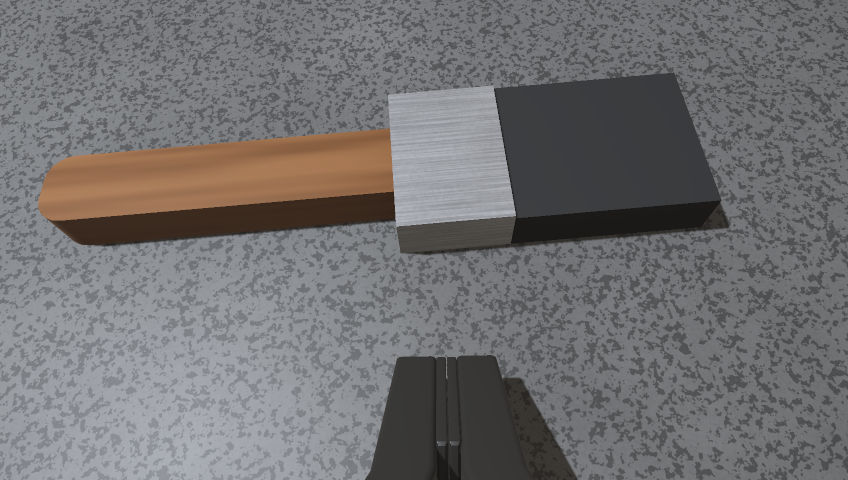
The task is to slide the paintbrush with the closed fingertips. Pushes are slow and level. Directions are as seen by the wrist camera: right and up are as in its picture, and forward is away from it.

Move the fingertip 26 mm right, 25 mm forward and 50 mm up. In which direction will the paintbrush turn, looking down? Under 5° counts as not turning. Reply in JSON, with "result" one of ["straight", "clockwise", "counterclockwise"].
{"result": "counterclockwise"}

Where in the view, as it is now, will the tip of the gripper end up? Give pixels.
(551, 145)

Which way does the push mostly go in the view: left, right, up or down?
up

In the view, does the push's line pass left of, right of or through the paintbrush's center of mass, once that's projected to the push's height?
Right of it

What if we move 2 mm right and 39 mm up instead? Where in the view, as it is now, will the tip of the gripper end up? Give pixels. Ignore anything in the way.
(458, 183)
